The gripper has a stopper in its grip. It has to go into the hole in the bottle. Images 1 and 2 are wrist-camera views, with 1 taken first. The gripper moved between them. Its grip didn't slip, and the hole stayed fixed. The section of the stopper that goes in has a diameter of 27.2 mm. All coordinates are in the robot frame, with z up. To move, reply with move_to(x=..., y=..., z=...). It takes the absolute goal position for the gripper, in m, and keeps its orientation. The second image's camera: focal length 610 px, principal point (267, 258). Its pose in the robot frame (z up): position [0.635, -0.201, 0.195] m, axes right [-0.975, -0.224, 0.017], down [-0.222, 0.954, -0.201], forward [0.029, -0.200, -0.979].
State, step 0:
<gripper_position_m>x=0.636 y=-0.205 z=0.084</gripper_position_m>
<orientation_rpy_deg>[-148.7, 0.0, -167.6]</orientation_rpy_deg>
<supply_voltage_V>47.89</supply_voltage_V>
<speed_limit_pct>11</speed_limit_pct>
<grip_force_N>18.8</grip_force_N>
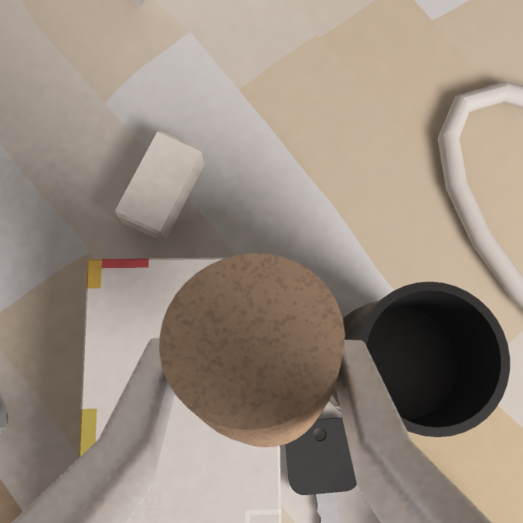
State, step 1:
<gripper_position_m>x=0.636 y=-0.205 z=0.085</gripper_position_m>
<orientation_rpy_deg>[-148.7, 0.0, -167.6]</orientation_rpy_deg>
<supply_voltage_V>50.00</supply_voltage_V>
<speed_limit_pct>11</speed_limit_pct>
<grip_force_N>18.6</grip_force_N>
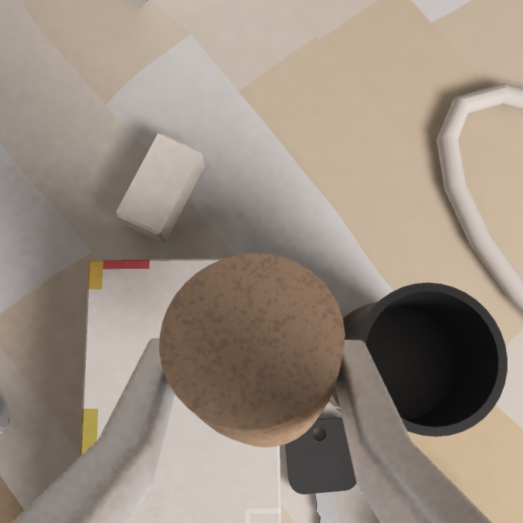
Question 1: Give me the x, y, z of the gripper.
x=0.636 y=-0.205 z=0.085

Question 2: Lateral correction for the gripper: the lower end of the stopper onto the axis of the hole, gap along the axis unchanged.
move_to(x=0.604, y=-0.218, z=0.085)

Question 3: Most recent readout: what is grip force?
18.6 N

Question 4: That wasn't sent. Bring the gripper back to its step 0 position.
move_to(x=0.636, y=-0.205, z=0.084)
